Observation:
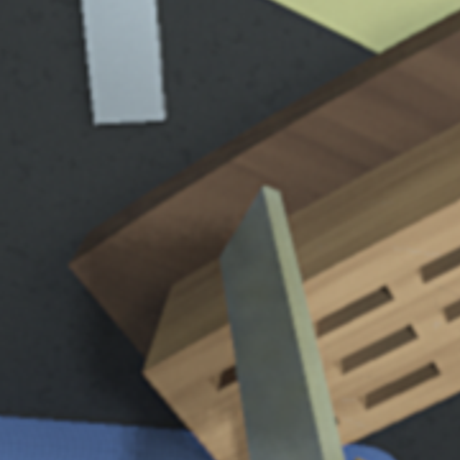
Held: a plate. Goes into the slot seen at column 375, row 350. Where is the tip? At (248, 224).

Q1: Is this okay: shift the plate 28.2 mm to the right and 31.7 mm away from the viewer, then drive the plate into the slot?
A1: No. Swing the plate's tail end 11° to the left and 14° toward the viewer, pivoting on its tip. Roll it 29° clockwise, as seen from its tail end. Then make that move, and slide it straight in.
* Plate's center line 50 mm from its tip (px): (282, 401)
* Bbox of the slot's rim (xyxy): [332, 323, 419, 376]
